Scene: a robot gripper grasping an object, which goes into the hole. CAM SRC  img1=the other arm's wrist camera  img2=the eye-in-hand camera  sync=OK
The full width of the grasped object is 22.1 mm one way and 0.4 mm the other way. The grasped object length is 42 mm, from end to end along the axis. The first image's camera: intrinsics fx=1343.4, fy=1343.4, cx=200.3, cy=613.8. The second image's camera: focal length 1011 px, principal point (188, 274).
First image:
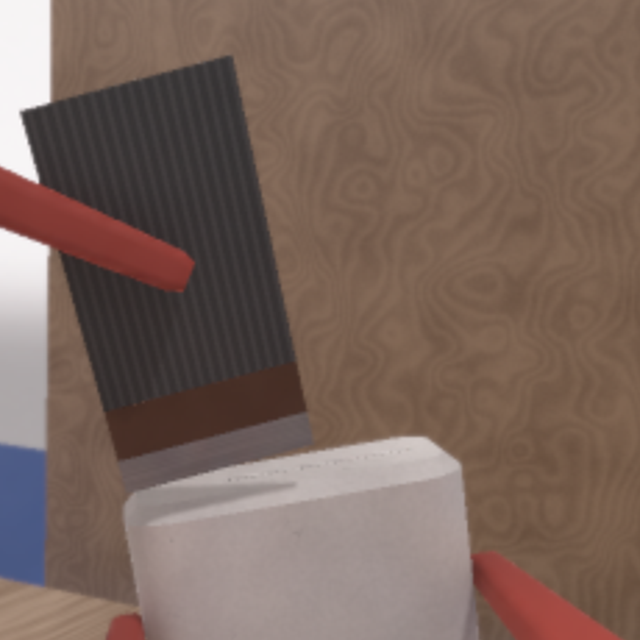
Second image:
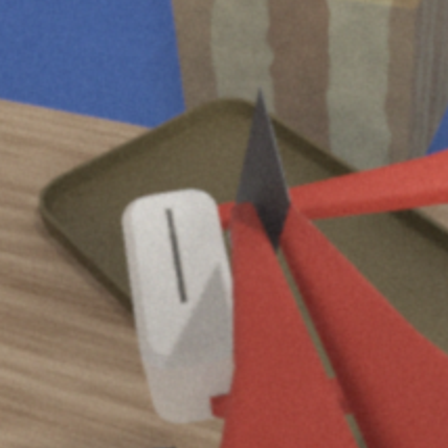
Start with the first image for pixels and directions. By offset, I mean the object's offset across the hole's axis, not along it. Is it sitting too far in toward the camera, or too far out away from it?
Too far in toward the camera

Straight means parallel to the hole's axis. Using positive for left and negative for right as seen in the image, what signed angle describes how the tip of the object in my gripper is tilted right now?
-4.1°

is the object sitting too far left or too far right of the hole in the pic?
too far left

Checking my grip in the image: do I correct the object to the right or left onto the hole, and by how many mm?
Right, 11.2 mm

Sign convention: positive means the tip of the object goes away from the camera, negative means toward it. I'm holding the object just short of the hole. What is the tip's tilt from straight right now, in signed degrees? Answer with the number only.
9.2
